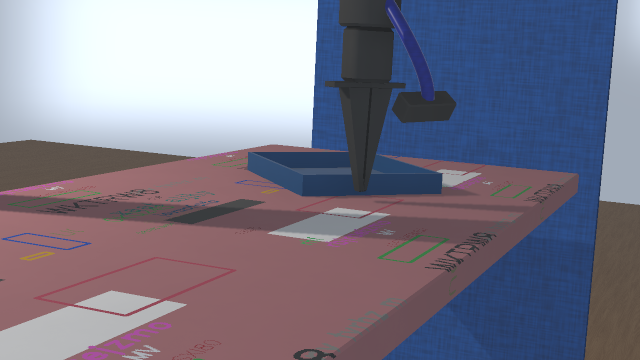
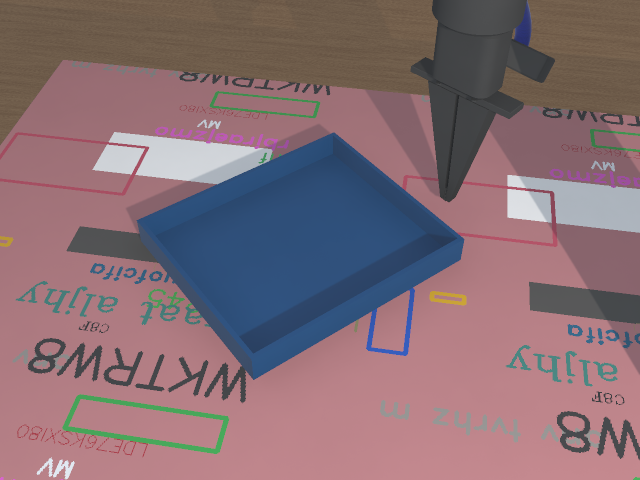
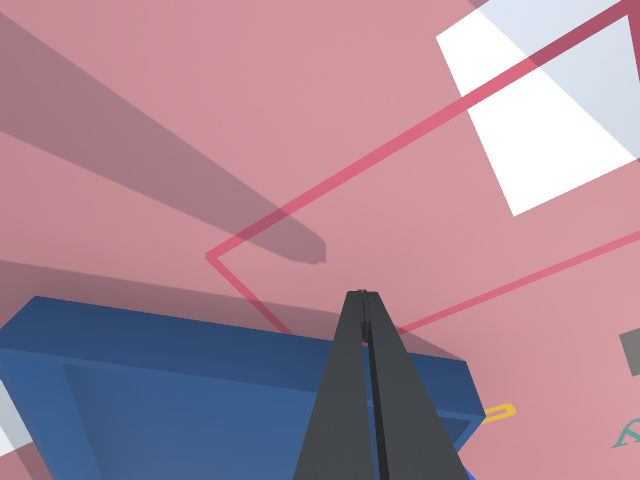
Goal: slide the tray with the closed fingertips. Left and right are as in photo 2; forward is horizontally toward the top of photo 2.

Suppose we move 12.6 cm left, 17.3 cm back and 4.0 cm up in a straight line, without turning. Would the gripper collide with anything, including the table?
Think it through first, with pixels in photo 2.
Path of the gripper's tip: (447, 198) to (306, 317)
Height above the table: 1.1 cm to 5.1 cm
After 3.1 cm, a finger hits the tray at (422, 205).
Answer: Yes
